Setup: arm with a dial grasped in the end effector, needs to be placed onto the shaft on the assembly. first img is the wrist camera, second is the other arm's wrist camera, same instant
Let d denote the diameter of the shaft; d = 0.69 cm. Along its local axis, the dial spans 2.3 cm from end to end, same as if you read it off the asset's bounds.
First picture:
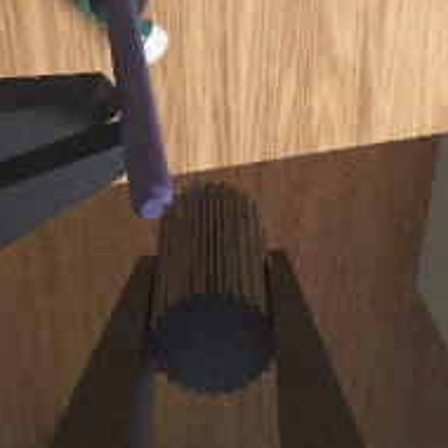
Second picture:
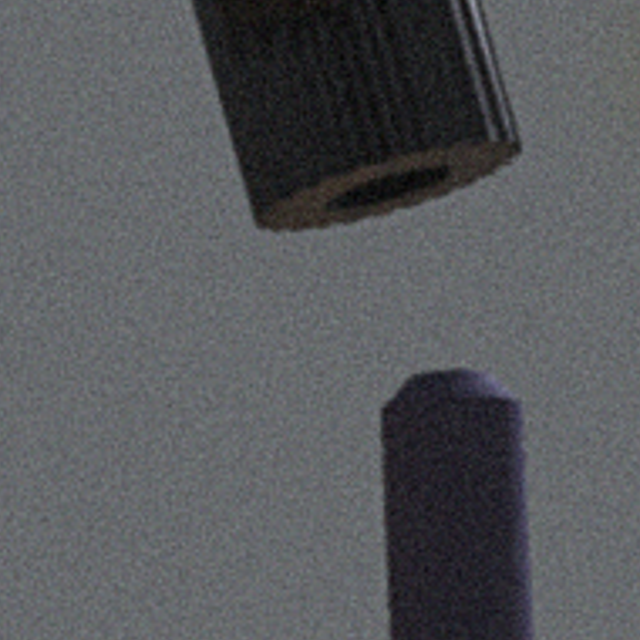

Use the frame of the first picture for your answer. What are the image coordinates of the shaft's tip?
(154, 209)
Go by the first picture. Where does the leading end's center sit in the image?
(211, 227)
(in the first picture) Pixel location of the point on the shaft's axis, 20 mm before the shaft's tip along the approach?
(171, 311)
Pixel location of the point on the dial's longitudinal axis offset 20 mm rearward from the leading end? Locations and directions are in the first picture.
(212, 324)
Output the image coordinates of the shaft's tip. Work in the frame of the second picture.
(449, 376)
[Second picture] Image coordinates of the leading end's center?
(389, 188)
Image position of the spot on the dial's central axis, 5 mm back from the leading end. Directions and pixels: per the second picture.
(363, 99)
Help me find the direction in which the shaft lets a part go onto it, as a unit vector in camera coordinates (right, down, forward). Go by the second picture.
[0.04, 0.99, -0.10]
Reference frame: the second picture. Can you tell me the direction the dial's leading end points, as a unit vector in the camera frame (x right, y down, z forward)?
[0.27, 0.96, -0.02]
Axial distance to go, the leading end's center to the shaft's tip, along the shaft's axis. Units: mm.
11.9 mm
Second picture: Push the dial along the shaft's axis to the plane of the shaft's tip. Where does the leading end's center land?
(398, 407)
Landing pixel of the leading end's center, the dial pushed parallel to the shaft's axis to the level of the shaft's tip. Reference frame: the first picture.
(197, 172)
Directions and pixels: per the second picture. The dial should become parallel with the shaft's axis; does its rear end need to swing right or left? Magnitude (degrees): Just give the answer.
Right, 14°
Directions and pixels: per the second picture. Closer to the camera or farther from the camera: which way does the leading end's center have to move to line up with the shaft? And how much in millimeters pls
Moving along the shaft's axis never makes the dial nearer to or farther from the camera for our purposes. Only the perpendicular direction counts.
Closer, 9.0 mm
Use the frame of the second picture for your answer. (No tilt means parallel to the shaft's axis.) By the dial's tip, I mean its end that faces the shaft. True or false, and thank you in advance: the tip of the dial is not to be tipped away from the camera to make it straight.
True
